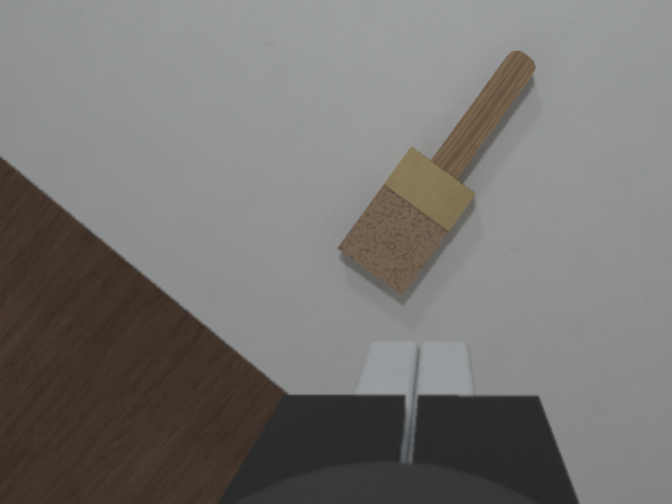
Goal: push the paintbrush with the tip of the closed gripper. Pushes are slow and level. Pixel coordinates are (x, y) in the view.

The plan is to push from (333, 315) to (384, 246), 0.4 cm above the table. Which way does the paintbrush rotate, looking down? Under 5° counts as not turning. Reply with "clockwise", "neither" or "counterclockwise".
neither
